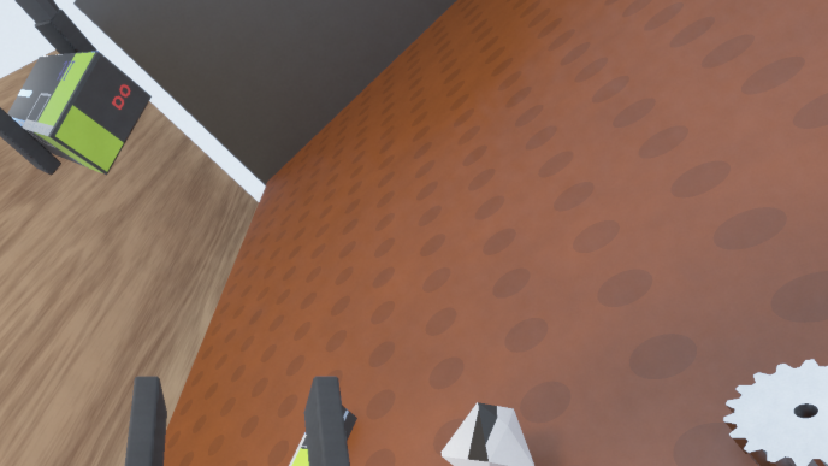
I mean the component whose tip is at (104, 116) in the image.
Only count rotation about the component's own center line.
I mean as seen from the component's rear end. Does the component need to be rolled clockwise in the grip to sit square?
No

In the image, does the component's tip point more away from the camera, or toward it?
Toward

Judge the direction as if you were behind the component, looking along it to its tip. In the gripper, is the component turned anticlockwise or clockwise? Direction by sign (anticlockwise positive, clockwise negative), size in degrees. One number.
-10

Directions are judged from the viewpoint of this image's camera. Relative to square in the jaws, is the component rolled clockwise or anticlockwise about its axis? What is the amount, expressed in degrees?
10 degrees anticlockwise

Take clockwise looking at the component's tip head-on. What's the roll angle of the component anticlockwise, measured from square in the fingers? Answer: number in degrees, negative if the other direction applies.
10
